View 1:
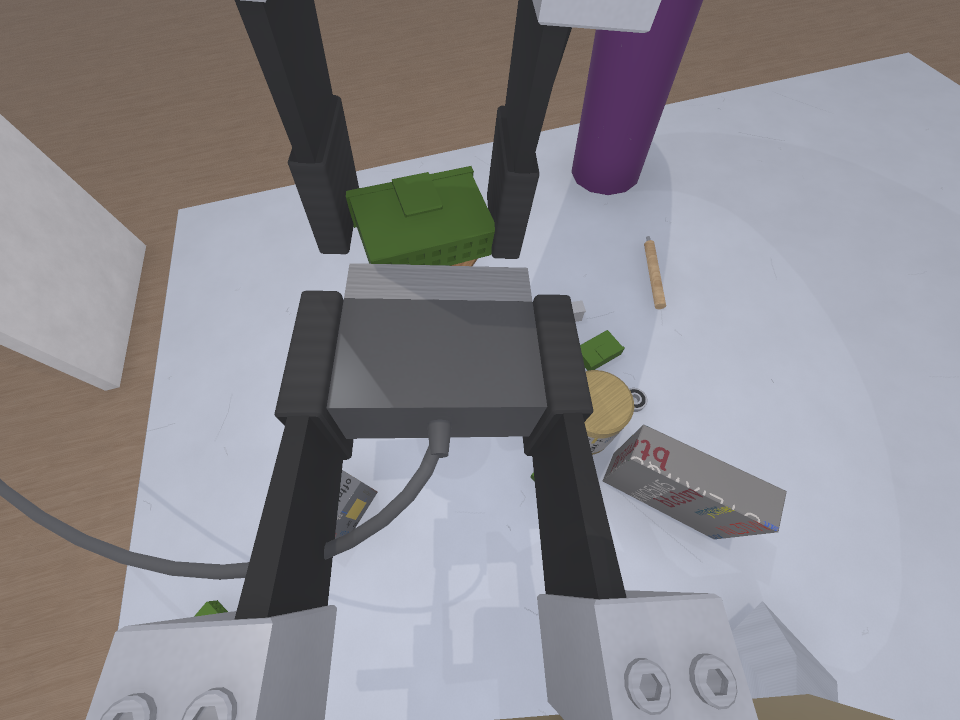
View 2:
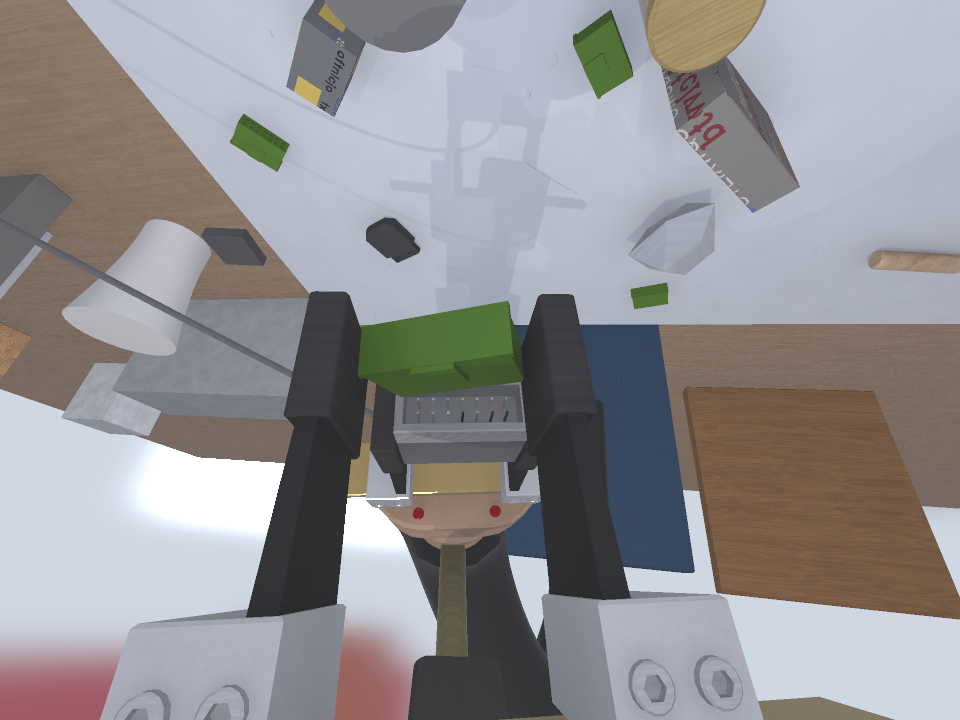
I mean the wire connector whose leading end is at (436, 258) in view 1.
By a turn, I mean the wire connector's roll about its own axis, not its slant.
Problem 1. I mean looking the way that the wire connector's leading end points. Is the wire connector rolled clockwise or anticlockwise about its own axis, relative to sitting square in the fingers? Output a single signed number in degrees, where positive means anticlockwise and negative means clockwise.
2

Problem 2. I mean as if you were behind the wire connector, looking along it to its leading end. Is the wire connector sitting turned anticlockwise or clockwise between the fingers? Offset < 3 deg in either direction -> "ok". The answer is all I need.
ok

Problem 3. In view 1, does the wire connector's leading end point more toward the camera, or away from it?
Toward

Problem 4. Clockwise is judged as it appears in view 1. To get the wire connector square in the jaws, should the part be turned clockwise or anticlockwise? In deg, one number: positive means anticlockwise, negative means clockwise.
2
